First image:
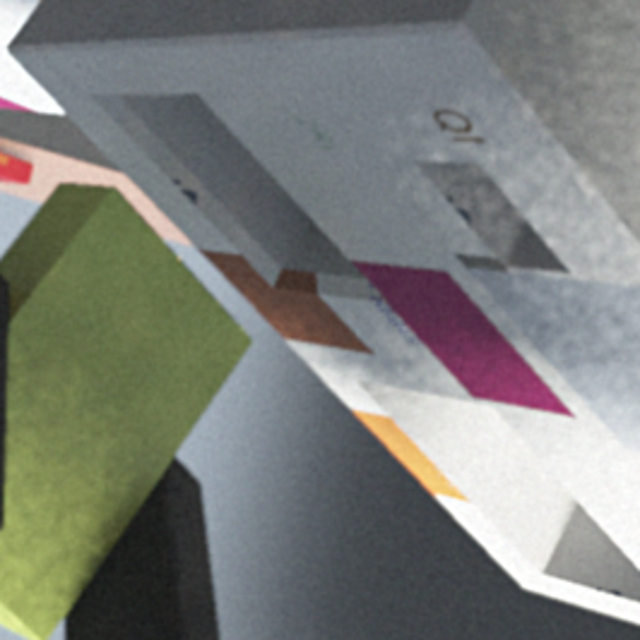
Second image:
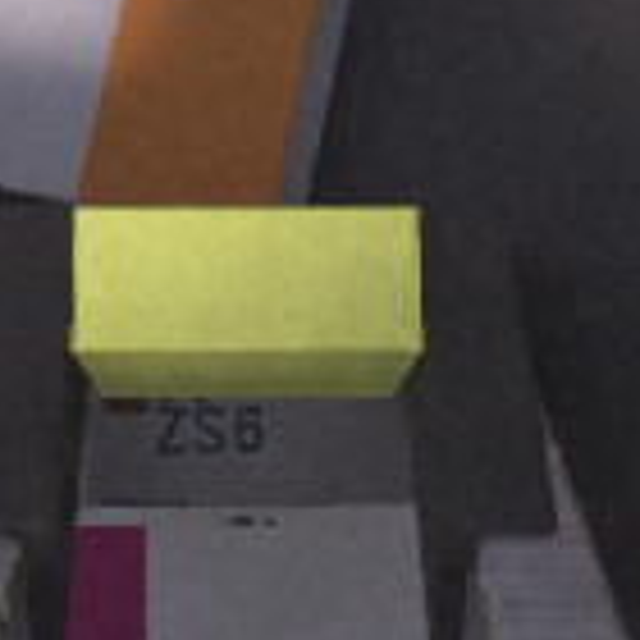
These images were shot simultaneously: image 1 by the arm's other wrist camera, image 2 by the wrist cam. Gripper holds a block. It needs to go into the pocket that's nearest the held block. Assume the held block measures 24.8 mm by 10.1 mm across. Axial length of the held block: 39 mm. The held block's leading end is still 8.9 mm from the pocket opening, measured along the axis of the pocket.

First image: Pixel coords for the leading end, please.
(158, 259)

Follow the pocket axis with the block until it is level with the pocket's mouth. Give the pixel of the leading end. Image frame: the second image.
(250, 349)

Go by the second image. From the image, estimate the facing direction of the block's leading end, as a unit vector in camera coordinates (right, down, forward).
[0.00, 0.34, 0.94]

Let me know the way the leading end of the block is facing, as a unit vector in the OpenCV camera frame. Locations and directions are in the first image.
[0.59, -0.72, 0.38]

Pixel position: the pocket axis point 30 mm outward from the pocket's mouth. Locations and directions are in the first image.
(82, 434)

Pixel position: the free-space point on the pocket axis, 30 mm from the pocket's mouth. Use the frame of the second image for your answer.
(234, 390)

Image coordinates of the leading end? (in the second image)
(246, 339)

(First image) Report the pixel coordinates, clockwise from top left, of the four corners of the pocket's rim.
(107, 105), (196, 105), (369, 292), (274, 279)

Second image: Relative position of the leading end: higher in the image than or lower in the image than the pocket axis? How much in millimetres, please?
6 mm higher

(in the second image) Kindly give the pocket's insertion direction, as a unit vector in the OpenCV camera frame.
[0.04, 0.33, 0.94]

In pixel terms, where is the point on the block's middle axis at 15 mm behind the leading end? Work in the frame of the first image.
(76, 370)

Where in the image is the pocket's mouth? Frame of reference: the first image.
(238, 198)

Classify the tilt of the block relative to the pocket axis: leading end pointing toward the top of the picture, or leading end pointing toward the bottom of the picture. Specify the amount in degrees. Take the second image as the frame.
1 degree down

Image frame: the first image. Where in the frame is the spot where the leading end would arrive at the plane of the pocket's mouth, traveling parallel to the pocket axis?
(201, 194)

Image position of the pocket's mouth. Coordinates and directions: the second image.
(249, 417)
